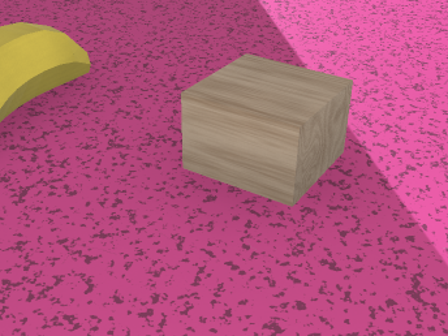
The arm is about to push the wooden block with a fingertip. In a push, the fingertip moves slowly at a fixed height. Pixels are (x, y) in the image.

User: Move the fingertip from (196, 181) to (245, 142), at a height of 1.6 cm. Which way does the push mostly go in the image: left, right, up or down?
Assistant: right

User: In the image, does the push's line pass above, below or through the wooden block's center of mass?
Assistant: Through it

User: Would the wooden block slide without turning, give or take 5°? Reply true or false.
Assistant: true
